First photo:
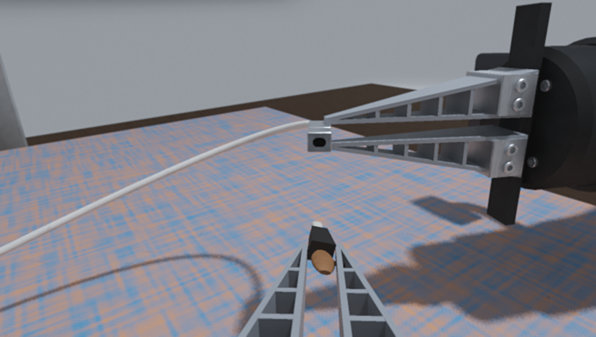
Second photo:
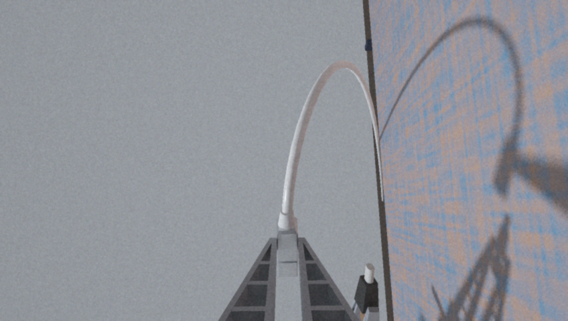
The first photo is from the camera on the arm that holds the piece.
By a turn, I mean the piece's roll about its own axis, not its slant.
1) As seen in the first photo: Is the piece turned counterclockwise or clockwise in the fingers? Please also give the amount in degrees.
Clockwise, 13°

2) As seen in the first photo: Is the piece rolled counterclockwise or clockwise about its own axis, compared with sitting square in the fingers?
Clockwise
